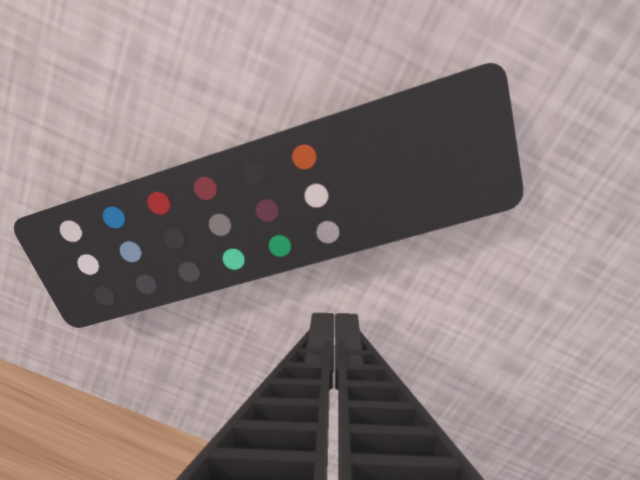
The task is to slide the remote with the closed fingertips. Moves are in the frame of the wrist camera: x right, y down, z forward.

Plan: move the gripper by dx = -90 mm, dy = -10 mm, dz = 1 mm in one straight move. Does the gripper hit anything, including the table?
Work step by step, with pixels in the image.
Path of the gripper's tip: (334, 321) to (84, 292)
Height above the table: 12 mm to 12 mm
After 47 mm, a finger hits the remote at (172, 302).
Answer: Yes.

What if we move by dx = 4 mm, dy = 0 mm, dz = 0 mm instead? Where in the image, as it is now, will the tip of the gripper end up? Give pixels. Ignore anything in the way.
(346, 321)

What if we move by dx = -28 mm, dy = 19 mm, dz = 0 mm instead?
(255, 375)

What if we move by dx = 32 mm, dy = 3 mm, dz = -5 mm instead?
(430, 334)

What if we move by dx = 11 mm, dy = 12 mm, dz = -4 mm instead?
(367, 359)

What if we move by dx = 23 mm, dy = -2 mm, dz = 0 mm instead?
(399, 315)
